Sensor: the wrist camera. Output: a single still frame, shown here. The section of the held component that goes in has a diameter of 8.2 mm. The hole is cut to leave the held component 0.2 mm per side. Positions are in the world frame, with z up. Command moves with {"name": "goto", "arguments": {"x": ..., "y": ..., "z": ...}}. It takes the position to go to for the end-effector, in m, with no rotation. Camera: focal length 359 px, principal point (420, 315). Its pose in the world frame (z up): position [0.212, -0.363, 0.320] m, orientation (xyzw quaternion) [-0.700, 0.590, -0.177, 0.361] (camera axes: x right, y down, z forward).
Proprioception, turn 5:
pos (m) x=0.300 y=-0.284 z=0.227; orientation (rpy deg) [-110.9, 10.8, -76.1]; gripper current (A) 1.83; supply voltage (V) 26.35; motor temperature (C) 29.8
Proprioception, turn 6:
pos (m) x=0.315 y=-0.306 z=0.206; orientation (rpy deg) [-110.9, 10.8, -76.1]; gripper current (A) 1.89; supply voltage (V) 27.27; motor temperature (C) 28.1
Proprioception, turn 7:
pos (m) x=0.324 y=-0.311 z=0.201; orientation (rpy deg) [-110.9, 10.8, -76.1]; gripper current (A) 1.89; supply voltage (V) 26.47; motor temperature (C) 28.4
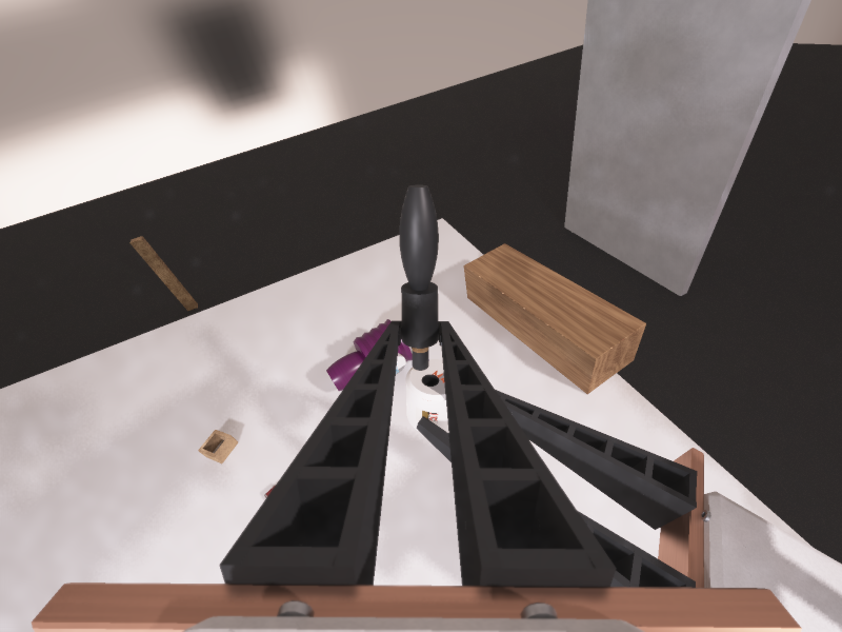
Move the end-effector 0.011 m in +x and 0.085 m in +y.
{"name": "goto", "arguments": {"x": 0.335, "y": -0.226, "z": 0.201}}
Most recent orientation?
[-110.9, 10.8, -76.1]
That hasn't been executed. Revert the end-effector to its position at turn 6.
{"name": "goto", "arguments": {"x": 0.315, "y": -0.306, "z": 0.206}}
